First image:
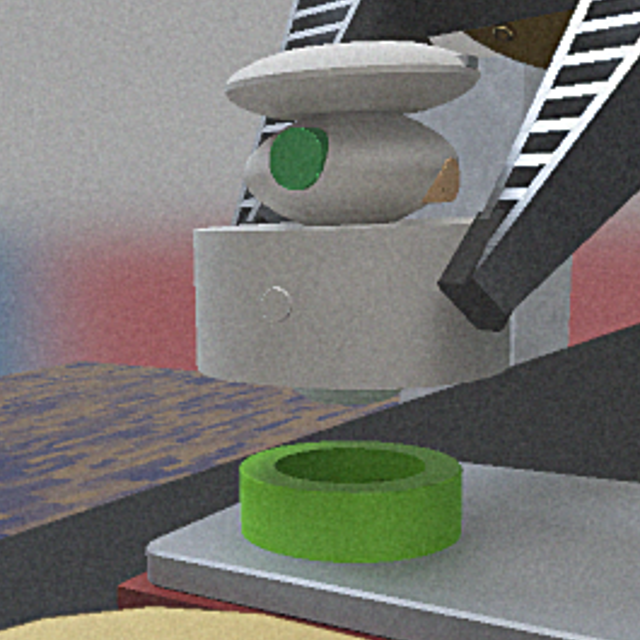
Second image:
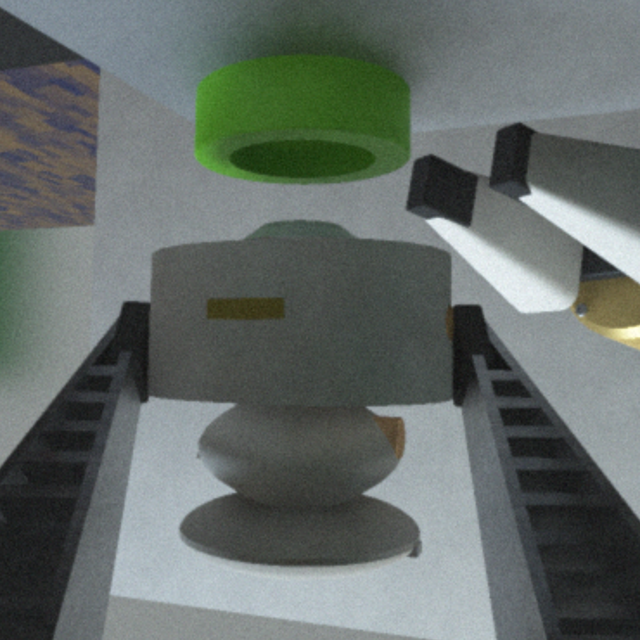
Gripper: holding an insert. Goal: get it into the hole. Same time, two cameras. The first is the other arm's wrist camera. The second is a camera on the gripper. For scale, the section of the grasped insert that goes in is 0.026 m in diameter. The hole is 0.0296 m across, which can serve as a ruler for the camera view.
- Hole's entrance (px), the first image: x=349, y=464
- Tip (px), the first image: x=349, y=397
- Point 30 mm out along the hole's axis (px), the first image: x=349, y=312
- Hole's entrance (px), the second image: x=302, y=160
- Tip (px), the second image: x=301, y=227
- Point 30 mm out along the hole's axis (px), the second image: x=301, y=309
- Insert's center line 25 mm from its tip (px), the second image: x=300, y=352
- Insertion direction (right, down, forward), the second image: [0.01, -0.99, 0.10]
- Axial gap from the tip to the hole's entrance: 14 mm
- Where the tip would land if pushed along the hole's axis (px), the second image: x=302, y=160
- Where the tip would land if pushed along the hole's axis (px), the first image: x=349, y=464
